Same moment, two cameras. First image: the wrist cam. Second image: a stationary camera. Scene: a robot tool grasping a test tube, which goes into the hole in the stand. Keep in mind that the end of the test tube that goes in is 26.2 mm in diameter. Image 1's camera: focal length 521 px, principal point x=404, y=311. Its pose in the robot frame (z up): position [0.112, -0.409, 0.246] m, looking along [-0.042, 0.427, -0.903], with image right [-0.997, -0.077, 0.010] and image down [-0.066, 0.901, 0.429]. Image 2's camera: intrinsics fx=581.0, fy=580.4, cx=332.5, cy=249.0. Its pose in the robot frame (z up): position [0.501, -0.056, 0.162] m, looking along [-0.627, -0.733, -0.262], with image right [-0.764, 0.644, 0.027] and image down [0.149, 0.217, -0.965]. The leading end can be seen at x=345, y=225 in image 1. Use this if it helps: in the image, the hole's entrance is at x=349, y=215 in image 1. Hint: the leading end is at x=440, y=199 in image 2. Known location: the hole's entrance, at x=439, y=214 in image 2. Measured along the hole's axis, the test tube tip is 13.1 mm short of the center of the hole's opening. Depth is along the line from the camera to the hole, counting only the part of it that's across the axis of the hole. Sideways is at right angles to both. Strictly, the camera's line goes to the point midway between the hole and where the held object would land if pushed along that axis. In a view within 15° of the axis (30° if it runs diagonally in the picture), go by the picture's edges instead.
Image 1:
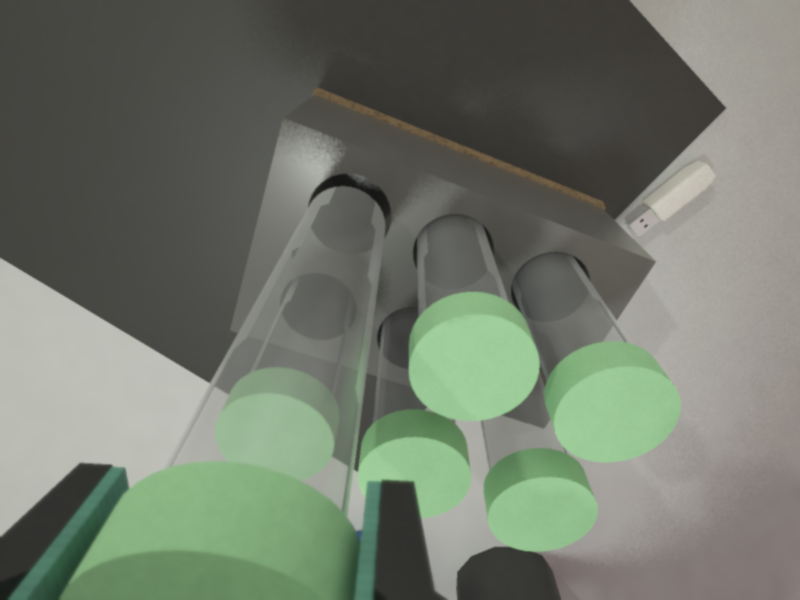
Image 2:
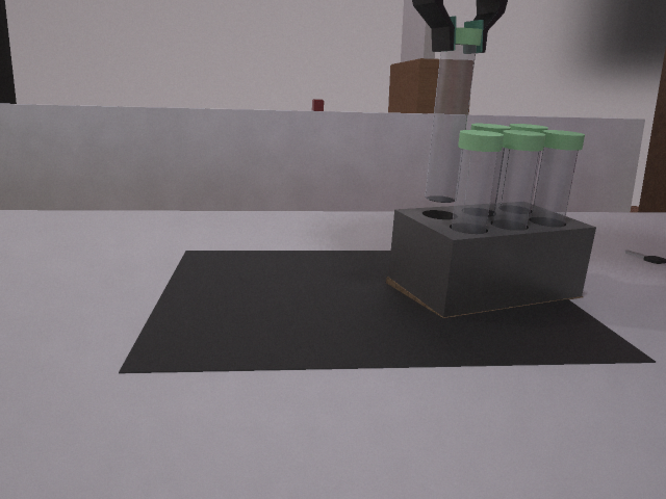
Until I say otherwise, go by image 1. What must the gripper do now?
It's lined up and straight, so guide it straight in.
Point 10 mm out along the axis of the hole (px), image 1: x=346, y=225
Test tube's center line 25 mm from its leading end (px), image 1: x=335, y=254
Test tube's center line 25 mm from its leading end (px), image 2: x=444, y=169
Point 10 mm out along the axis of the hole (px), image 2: x=441, y=203
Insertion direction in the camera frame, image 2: [-0.06, 0.94, 0.32]
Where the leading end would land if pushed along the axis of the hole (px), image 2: x=438, y=214
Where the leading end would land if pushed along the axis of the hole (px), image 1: x=349, y=212
